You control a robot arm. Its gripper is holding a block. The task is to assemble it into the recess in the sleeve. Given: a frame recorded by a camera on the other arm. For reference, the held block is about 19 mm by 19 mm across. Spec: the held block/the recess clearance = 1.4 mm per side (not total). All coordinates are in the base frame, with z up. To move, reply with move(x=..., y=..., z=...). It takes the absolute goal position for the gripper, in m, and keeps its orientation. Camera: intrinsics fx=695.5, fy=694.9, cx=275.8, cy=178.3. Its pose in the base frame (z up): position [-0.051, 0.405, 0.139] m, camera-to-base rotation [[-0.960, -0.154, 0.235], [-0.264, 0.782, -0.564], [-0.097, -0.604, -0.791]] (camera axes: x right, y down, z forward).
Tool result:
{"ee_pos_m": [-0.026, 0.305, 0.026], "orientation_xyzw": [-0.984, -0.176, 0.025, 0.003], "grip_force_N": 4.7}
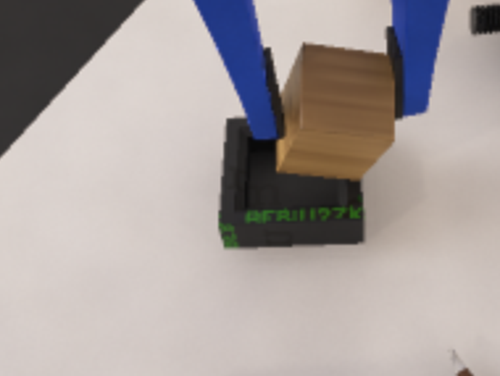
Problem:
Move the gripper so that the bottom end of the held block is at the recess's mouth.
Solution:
move(x=-0.020, y=0.309, z=0.019)
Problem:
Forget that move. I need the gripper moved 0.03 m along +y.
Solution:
move(x=-0.026, y=0.335, z=0.026)
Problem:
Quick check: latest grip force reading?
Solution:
4.7 N
